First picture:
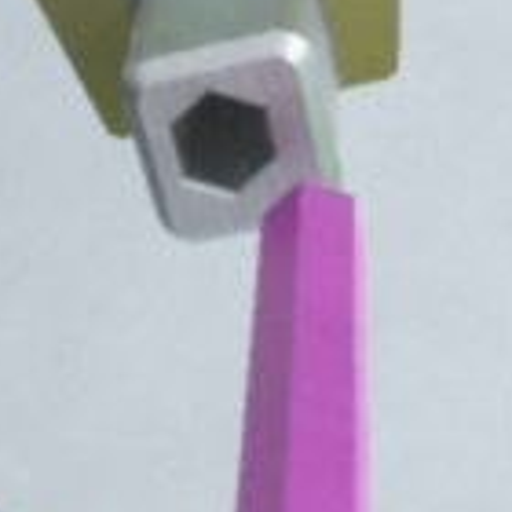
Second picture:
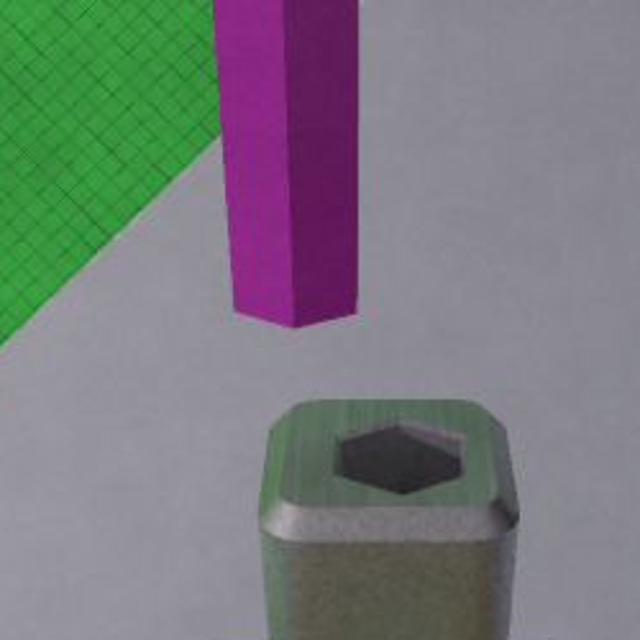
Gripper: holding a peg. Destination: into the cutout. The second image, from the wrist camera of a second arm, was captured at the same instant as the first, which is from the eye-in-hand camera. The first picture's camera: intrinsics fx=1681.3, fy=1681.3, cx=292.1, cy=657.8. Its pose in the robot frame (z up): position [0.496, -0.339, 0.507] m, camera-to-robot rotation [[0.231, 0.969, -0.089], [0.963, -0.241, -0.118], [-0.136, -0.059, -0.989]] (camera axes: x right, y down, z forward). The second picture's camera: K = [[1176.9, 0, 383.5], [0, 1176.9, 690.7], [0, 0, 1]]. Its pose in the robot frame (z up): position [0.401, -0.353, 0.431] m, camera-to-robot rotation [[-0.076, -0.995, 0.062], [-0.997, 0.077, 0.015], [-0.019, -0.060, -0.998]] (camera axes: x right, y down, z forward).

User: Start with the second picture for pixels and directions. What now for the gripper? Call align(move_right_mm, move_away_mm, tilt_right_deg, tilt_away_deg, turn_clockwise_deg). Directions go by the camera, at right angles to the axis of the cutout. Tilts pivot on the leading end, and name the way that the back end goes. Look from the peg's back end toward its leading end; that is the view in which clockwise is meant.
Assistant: align(8.1, -6.6, -1, 2, 0)
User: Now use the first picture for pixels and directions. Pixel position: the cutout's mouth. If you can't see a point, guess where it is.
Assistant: (222, 145)
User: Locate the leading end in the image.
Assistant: (313, 229)
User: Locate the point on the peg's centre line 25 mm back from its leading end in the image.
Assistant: (309, 350)
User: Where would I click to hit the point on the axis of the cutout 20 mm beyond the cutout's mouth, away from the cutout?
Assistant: (216, 234)
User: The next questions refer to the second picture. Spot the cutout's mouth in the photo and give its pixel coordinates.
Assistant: (401, 454)
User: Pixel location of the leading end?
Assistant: (297, 297)
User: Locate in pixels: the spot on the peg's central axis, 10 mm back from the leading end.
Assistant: (293, 167)
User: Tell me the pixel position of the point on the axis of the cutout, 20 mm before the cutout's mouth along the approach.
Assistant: (404, 203)
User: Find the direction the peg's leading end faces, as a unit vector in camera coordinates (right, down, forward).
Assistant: [-0.02, 0.73, 0.69]
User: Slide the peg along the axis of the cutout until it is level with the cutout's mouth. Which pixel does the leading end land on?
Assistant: (303, 416)
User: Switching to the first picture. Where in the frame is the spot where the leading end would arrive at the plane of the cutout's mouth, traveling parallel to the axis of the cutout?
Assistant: (312, 183)
